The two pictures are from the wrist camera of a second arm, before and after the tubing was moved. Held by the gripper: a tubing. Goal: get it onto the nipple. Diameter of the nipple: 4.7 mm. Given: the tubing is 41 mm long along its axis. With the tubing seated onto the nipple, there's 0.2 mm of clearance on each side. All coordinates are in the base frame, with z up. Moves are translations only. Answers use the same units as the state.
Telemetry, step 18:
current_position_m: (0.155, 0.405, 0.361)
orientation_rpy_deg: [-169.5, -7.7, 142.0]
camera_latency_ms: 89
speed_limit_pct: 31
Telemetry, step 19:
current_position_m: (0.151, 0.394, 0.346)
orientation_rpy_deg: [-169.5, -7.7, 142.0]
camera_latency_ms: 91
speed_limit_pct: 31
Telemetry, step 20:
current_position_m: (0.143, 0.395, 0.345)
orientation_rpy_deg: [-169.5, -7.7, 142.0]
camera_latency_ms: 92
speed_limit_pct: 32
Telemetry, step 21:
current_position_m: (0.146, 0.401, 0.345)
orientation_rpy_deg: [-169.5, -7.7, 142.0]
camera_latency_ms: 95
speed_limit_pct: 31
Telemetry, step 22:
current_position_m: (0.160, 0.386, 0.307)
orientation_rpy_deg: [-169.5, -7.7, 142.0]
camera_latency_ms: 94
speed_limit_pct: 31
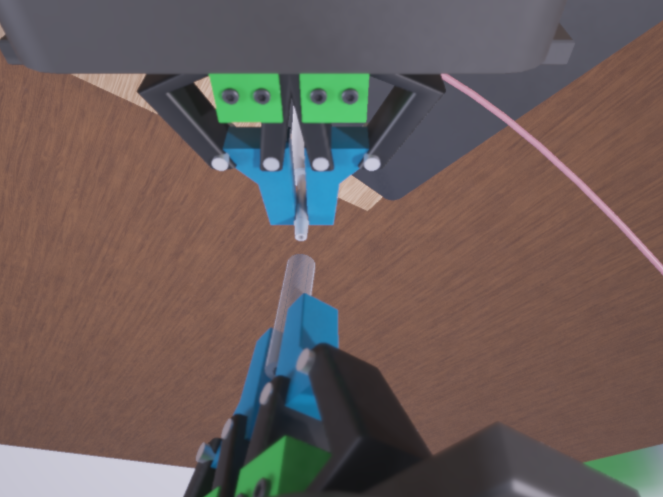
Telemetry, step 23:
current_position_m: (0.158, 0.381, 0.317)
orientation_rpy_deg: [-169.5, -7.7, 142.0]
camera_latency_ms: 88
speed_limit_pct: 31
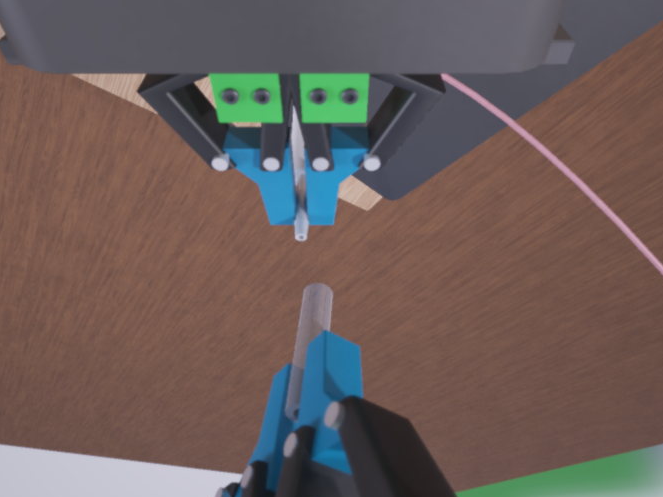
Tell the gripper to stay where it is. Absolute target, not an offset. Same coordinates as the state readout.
(0.158, 0.381, 0.317)
